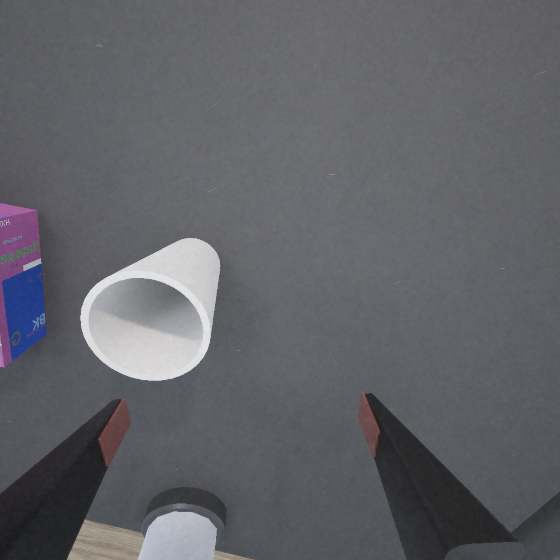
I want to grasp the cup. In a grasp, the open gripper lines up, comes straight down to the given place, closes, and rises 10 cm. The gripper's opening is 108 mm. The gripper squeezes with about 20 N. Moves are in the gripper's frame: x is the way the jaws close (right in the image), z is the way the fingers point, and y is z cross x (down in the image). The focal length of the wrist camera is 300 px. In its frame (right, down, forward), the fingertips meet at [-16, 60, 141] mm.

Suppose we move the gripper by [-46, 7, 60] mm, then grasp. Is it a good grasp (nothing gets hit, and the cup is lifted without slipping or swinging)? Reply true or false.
false
